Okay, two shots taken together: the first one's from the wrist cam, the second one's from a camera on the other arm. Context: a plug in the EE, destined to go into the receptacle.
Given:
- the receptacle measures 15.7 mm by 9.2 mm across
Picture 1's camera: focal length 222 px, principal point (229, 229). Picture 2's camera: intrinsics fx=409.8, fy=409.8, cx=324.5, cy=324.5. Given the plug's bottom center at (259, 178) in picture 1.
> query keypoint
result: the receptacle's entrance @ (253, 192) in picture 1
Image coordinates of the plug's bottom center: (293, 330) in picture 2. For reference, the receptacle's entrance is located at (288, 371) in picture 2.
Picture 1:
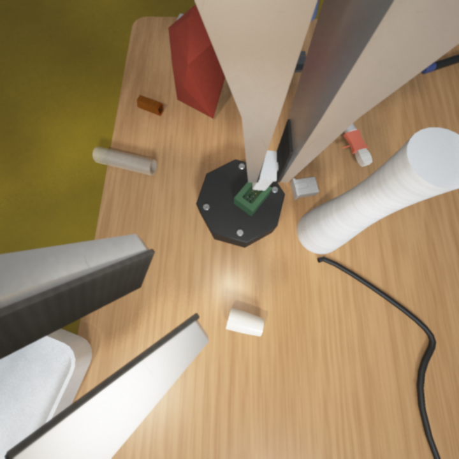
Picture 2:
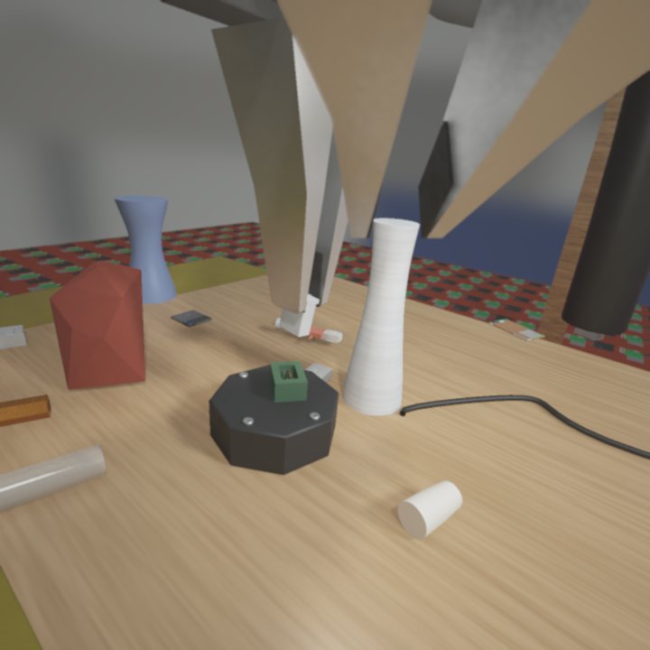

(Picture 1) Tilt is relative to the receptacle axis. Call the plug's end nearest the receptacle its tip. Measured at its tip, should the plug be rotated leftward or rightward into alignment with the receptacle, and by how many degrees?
Rightward, 8°
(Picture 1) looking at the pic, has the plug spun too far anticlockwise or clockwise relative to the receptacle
anticlockwise
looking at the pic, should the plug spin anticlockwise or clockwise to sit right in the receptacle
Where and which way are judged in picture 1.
clockwise
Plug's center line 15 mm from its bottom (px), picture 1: (266, 168)
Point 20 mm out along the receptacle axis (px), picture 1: (256, 180)
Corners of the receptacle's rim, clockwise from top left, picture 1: (254, 181), (264, 188), (251, 204), (241, 197)
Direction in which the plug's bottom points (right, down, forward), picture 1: [-0.12, 0.15, 0.98]
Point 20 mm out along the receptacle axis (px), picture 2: (289, 338)
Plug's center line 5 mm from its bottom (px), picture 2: (295, 321)
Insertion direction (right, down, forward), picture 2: [-0.08, 0.92, 0.39]
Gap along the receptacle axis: 25.0 mm
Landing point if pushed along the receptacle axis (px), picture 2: (291, 372)
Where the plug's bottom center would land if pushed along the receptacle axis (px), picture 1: (254, 194)
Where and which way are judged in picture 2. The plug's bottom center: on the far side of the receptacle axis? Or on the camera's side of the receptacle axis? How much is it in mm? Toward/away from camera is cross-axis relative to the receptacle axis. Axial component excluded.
Camera's side, 0.1 mm
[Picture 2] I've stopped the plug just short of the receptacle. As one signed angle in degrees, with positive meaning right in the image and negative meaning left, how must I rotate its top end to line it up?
-9°
